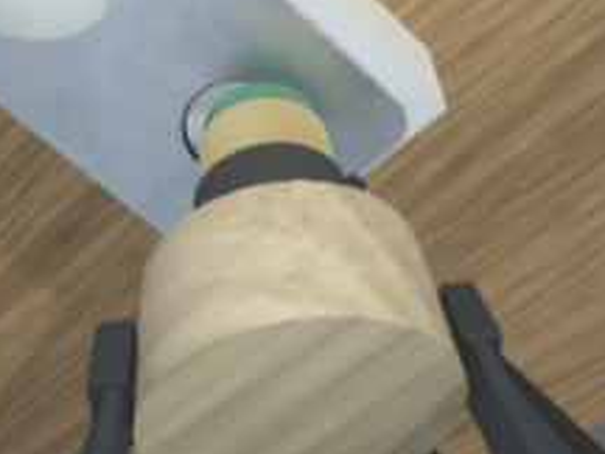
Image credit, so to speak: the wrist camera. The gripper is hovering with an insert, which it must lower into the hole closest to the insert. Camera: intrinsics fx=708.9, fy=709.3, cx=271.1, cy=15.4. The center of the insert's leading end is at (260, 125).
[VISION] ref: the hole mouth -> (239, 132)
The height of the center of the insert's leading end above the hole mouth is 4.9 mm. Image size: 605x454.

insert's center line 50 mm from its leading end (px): (283, 285)
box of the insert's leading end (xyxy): [206, 82, 313, 165]
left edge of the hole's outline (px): (185, 121)
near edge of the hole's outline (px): (248, 83)
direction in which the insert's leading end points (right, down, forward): [-0.11, -0.53, 0.84]
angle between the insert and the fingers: 14°
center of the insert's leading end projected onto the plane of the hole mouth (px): (261, 116)
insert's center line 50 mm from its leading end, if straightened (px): (238, 256)
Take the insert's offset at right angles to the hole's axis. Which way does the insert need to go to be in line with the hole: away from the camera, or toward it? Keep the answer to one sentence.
It needs to go away from the camera.
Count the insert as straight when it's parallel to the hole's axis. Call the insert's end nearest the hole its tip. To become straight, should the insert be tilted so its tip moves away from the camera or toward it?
It should be tilted so its tip moves away from the camera.
